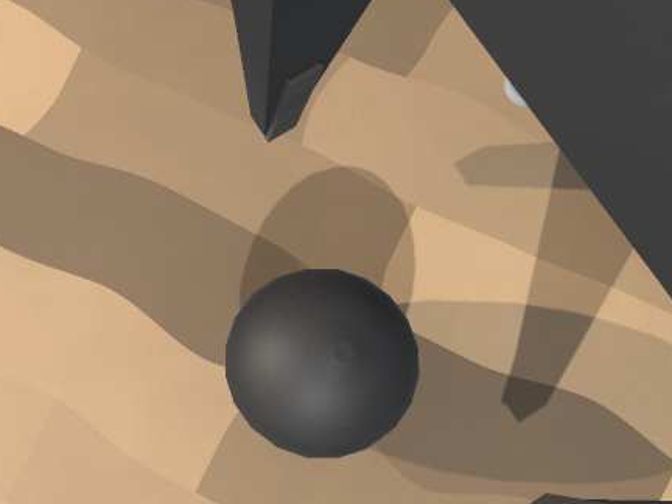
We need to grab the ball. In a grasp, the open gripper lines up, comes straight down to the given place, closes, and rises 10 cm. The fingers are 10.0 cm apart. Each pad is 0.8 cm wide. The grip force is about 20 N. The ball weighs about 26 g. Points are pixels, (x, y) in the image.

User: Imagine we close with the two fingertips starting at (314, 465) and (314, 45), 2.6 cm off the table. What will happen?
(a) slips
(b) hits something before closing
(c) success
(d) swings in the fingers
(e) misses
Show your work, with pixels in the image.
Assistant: Way in: clear.
The fingers overlap it by 1.8 cm from their tips.
Width at the pads: 4.1 cm
Once gripped, the pads press on it about 10° from head-on.
Weight: about 26 g
Center of mass: (318, 362), 0.2 cm horizontally from the middle of where it's gripped
The pads can hold that.
Answer: c
